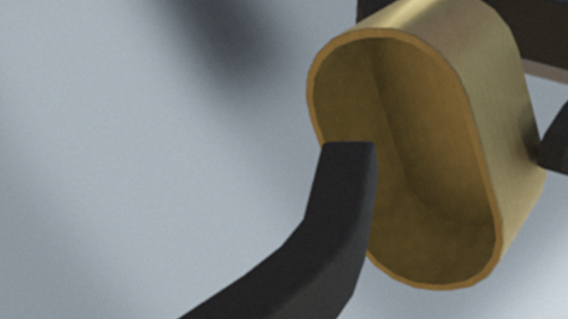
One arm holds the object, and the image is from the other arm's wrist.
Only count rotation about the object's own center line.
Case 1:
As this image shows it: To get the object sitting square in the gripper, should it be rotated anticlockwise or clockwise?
Clockwise
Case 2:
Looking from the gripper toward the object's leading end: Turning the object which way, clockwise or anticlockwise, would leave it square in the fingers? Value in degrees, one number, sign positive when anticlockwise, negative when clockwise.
24
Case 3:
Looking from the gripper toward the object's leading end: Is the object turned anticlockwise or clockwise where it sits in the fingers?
Clockwise
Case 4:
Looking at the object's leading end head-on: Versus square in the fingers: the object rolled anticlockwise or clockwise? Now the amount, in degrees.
24 degrees anticlockwise
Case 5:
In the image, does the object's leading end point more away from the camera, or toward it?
Toward
